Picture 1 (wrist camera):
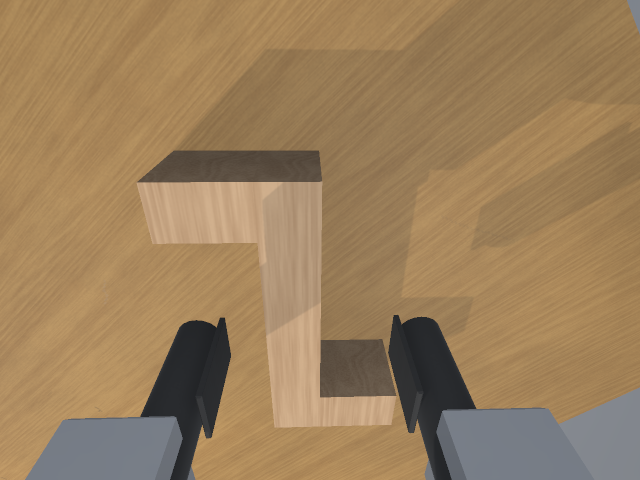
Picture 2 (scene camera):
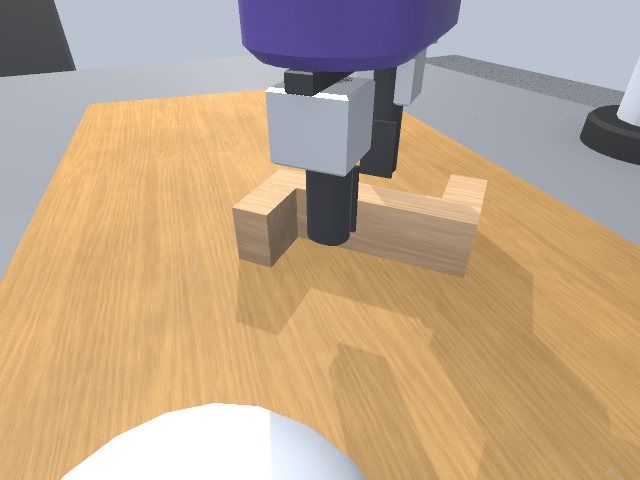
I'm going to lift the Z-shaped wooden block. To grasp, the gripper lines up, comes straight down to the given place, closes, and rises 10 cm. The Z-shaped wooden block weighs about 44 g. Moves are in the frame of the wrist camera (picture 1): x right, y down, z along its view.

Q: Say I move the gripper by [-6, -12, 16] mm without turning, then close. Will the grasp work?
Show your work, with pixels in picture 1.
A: Open fingertips: [224, 291] and [366, 289]
Their height above the table: 6 mm
Way in: clear.
The fingers overlap it by 22 mm from their tips.
Width at the pads: 16 mm
Once gripped, the pads press on it head-on.
Weight: about 44 g
Center of mass: [294, 302], 1 mm horizontally from the middle of where it's gripped
The pads can hold that.
Answer: Yes.

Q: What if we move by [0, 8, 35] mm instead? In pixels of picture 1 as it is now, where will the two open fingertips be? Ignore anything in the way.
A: [249, 332] and [374, 330]

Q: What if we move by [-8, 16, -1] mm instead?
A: [203, 389] and [366, 386]
